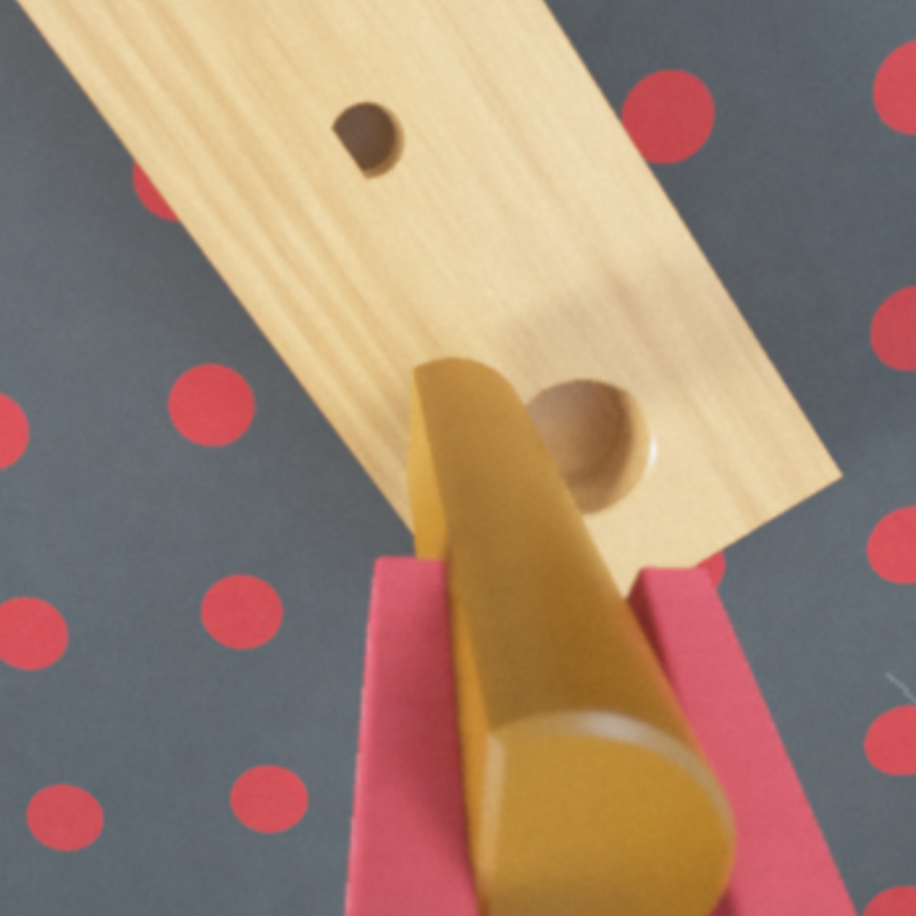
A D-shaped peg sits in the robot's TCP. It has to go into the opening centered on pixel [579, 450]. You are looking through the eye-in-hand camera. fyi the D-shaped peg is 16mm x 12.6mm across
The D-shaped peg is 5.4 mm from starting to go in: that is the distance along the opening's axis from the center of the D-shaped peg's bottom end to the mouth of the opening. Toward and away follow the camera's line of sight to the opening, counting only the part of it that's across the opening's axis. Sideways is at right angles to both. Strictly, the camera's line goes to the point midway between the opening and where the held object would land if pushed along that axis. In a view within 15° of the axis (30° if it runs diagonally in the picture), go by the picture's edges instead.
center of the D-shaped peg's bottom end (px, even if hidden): [451, 425]
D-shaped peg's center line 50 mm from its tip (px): [543, 749]
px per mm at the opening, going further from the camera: 8.0
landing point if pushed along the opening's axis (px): [444, 409]

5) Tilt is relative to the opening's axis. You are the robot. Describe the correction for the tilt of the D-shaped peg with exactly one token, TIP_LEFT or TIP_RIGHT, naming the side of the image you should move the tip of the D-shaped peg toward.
TIP_LEFT

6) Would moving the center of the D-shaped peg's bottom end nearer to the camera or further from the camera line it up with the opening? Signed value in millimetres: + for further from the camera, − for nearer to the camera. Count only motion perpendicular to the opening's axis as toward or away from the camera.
+12.6

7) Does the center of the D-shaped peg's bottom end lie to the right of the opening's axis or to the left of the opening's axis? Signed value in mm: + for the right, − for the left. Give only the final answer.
-10.8

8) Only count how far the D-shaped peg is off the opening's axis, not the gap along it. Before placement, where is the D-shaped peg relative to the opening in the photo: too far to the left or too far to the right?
It's too far to the left.

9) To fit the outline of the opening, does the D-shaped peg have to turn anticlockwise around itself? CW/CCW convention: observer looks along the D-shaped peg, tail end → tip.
yes

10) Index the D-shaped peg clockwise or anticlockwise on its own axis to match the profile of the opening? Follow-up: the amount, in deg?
anticlockwise, 36.8 deg
